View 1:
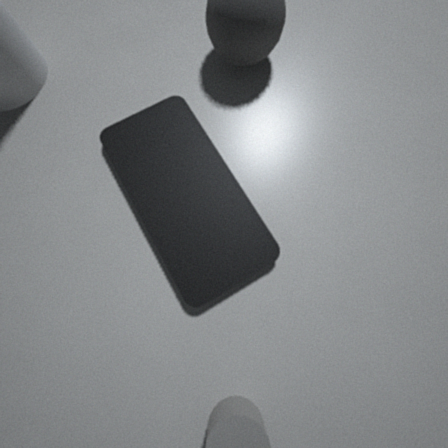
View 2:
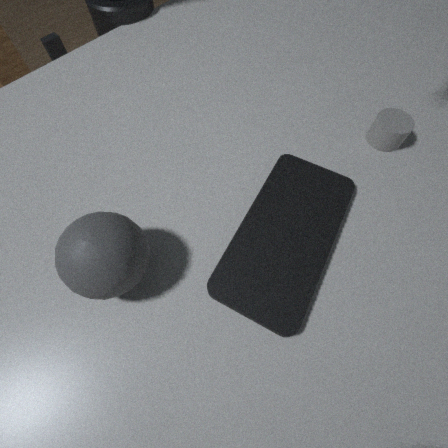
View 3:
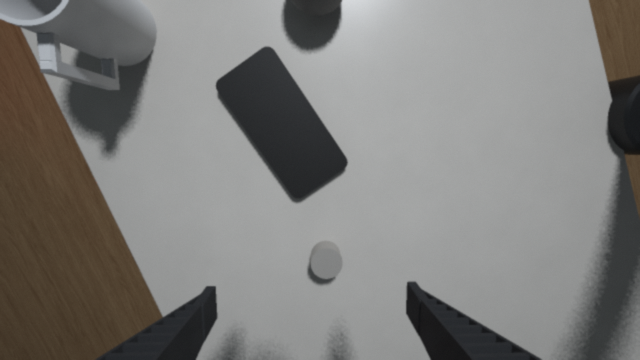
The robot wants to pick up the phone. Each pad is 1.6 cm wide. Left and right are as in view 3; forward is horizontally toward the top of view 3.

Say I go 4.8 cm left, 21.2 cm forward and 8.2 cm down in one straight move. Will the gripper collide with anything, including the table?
No.
